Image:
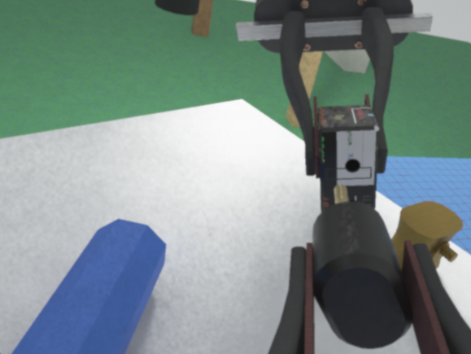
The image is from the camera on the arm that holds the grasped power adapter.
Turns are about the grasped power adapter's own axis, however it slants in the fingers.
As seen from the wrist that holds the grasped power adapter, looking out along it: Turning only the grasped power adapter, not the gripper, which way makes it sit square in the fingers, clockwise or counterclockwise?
clockwise

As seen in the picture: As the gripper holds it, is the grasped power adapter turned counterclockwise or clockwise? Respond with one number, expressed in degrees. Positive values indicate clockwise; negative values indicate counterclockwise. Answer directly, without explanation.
-20
